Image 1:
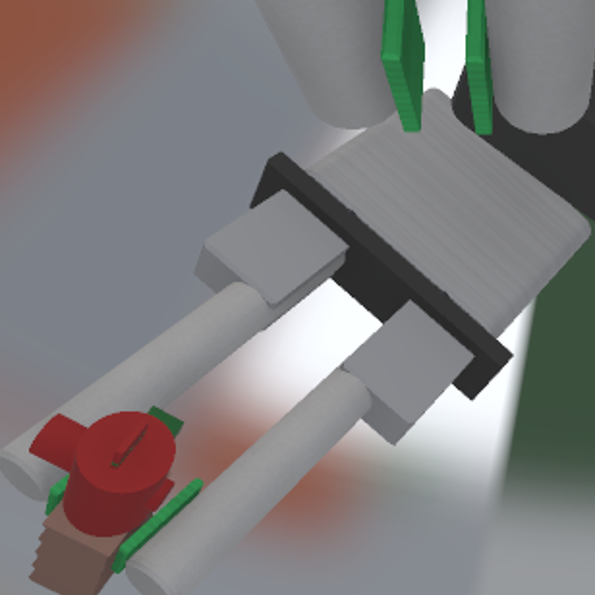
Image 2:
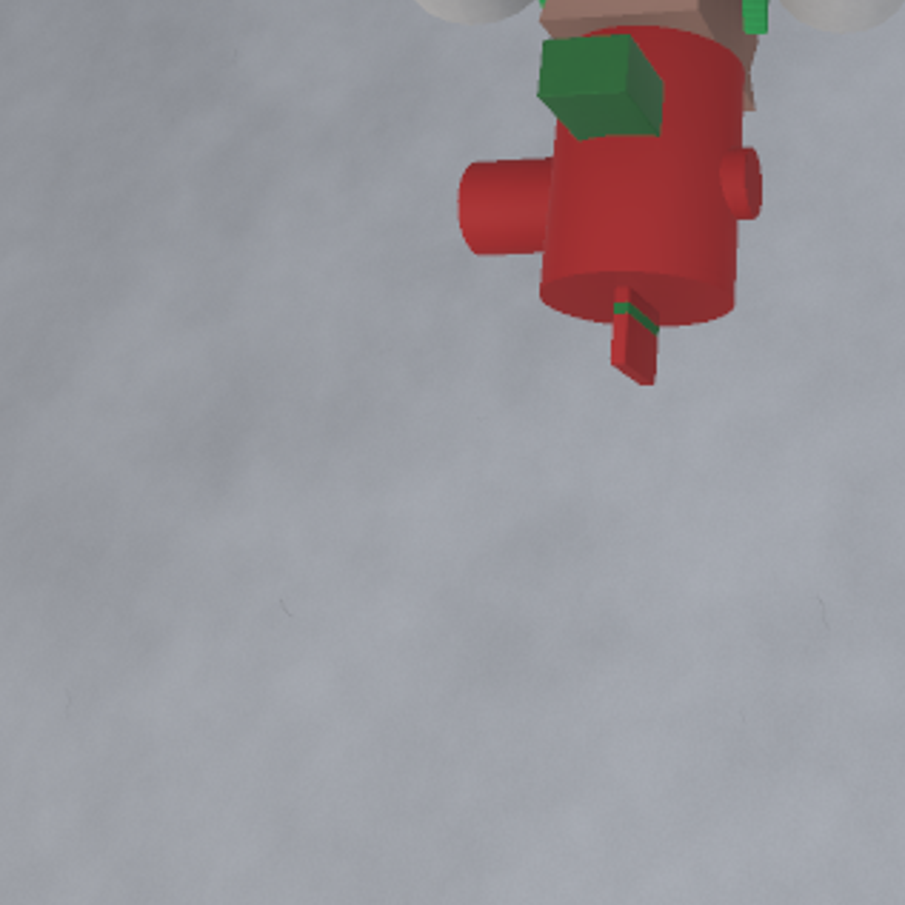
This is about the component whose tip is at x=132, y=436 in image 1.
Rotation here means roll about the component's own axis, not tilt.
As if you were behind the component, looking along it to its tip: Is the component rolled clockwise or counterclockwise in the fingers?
Clockwise

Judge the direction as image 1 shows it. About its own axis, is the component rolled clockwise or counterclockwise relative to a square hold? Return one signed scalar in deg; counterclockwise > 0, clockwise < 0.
12

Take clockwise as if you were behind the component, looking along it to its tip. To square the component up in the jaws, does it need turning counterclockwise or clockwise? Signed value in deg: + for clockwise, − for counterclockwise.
-12

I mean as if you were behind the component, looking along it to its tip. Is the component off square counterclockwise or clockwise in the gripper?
Clockwise
